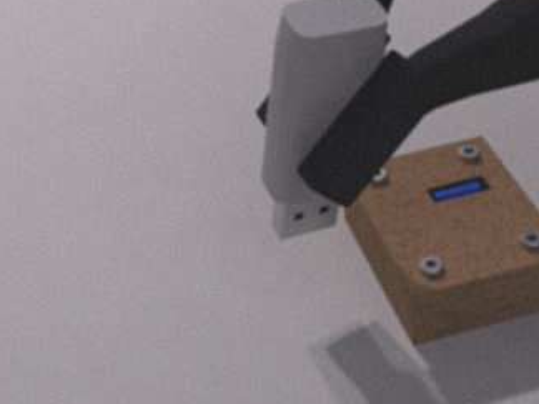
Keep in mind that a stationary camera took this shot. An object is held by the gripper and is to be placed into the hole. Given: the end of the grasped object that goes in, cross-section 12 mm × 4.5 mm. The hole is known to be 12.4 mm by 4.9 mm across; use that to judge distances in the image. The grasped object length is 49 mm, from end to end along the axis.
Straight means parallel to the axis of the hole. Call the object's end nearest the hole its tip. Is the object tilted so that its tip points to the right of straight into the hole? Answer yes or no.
no
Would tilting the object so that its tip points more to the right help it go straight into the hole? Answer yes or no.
yes
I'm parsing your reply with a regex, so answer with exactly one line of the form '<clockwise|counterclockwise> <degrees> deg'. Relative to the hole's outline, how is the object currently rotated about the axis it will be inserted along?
counterclockwise 7 deg
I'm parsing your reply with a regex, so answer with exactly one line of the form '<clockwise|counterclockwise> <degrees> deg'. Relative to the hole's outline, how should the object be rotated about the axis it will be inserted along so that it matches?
clockwise 7 deg
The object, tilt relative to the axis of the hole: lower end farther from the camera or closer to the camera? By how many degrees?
farther, 5 degrees
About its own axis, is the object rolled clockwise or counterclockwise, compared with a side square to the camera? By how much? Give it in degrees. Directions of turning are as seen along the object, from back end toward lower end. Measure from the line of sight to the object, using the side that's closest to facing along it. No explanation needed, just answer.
counterclockwise, 31 degrees
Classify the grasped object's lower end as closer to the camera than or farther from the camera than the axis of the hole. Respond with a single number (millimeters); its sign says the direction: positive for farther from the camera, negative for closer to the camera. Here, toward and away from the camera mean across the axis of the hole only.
-12.1
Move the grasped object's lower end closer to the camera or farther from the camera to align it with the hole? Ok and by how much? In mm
farther, 12.1 mm
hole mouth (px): [459, 189]
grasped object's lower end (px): [303, 225]
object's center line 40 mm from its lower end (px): [328, 58]
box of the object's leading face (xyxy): [270, 211, 335, 241]
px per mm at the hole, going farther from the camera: 3.1
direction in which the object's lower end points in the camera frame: [-0.10, 0.64, 0.76]
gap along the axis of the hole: 1.0 mm
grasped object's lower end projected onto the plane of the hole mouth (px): [303, 229]
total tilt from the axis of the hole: 11 degrees
